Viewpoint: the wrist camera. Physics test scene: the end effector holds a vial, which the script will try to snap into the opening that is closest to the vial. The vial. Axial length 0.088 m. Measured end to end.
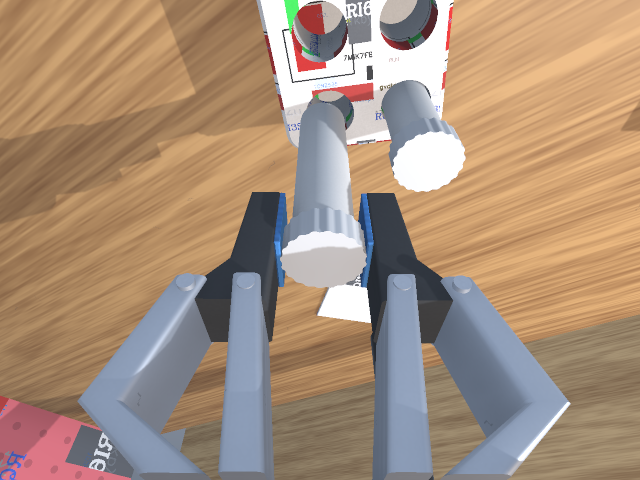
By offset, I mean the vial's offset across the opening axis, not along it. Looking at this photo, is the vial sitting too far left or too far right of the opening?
It's sitting too far left.
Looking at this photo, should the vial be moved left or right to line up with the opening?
It should be moved right.
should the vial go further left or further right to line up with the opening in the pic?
further right
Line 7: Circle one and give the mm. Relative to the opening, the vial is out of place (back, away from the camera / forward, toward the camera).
Back, away from the camera, 3.5 mm
